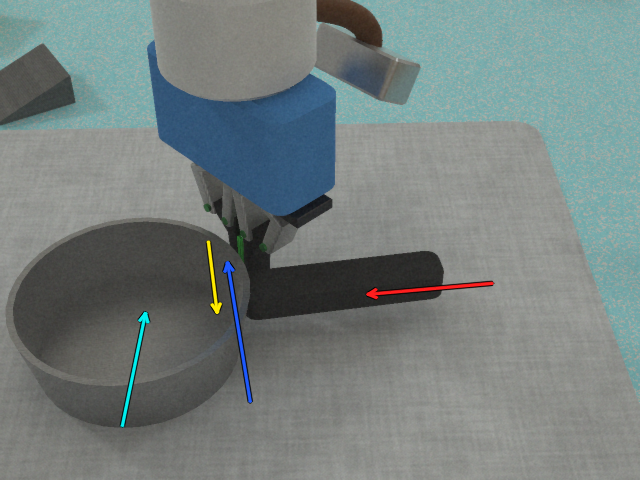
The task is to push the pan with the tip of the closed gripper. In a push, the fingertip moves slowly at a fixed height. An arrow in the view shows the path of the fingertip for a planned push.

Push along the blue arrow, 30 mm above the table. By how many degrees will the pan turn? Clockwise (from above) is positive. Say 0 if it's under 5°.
-37
